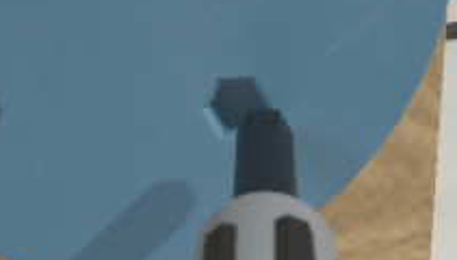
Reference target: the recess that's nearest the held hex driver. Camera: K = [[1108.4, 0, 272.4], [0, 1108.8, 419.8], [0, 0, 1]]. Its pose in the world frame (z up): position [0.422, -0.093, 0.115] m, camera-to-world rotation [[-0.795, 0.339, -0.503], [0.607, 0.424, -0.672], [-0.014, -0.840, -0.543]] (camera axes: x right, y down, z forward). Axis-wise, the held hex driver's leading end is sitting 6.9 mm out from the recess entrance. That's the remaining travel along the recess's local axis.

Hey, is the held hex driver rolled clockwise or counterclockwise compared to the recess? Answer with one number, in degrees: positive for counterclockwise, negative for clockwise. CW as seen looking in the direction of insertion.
-1

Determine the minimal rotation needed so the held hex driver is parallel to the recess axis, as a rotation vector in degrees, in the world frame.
[0, 0, -2]

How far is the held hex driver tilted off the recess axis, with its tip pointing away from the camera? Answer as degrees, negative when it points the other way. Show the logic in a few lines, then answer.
Tip at (264, 132)
30 mm back along its center line: (265, 220)
If it were straight, that would be at (255, 221)
The difference has a component of 2.5 px towards the camera
At about 8.51 px/mm, that's 2.5 / 8.51 = 0.3 mm
Its tail end leans asin(0.3 / 30) = 1° that way, so its tip points away from the camera
Answer: 1

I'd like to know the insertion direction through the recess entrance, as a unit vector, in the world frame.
[-0.63, -0.78, 0.00]

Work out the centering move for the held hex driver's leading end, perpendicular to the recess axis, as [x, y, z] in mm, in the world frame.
[3.1, -2.5, 0.9]

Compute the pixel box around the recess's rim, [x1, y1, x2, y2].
[209, 83, 265, 135]

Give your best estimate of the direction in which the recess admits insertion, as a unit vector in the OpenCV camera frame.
[0.03, -0.54, 0.84]

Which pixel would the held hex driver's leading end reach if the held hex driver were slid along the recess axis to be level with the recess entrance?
(266, 116)

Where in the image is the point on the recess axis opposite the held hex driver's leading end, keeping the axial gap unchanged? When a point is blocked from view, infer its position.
(234, 125)
